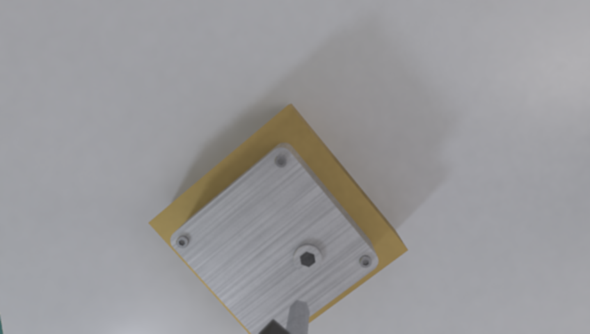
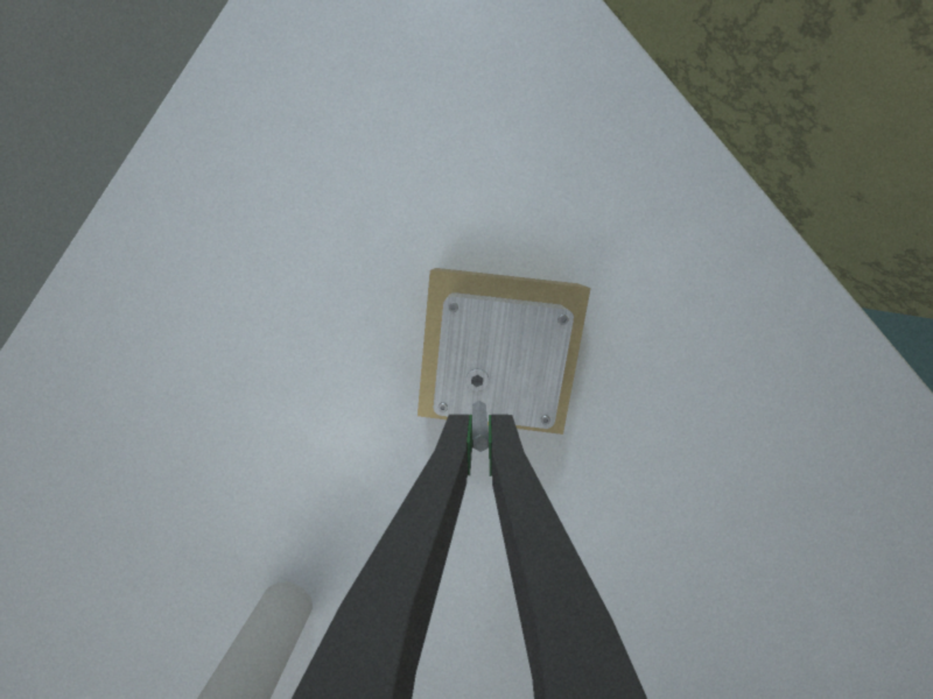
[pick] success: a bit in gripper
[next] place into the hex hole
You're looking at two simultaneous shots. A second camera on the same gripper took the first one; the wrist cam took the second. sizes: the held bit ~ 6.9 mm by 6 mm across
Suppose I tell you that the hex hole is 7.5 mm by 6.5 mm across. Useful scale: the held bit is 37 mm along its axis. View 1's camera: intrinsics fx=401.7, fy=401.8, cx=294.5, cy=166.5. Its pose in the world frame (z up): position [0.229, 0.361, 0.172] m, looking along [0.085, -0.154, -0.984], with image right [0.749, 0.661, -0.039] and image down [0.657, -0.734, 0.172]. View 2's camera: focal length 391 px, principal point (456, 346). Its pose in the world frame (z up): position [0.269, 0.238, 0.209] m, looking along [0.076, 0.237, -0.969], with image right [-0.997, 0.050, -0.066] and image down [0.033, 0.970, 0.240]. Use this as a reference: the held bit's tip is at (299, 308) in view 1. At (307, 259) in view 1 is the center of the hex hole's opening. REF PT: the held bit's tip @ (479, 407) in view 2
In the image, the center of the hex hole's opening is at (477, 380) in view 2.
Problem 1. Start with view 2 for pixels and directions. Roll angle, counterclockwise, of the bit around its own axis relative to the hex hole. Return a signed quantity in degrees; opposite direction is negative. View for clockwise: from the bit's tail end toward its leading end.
8
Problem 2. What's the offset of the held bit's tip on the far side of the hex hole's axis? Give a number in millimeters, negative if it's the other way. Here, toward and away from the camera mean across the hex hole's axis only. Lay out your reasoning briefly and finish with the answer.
View 2: leading end at (479, 407), hex hole at (477, 380)
View 1: leading end at (299, 308), hex hole at (307, 259)
Let g be the gap along the axis, d the offset away from view 2's camera, and s the offset to the right in view 2
s ≈ 1.4 mm
In view 2 it looks 11.7 mm out along the axis: 0.33 g + 0.95 d - 0.01 s = 11.7
In view 1 it looks 16.2 mm out along the axis: 0.39 g - 0.66 d - 0.65 s = 16.2
Solving: g = 40.8 mm, d = -1.8 mm
Final answer: -1.8
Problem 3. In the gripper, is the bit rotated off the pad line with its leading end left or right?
Left
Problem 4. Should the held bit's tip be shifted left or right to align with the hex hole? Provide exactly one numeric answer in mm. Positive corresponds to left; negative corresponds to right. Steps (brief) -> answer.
Leading end at (479, 407), hex hole at (477, 380)
Gap along the axis ≈ 41.1 mm
Pushed straight in, it lands at (479, 377)
Its miss has a component of 2.6 px right
Scale that way ≈ 1.83 px/mm
Offset = 2.6 / 1.83 = 1.4 mm
Final answer: 1.4
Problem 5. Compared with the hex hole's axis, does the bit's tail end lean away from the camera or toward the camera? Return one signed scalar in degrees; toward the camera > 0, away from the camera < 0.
3
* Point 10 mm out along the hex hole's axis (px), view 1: (307, 269)
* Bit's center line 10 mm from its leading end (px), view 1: (297, 325)
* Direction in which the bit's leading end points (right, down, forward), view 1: [0.09, -0.19, 0.98]
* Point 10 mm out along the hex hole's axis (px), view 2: (476, 387)
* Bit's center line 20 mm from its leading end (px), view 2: (479, 425)
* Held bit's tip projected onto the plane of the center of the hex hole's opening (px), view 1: (302, 259)
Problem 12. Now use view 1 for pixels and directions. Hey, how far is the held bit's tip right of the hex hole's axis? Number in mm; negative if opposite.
-2.3
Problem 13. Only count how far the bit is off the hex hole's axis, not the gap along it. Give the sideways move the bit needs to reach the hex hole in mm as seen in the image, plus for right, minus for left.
+2.3 mm
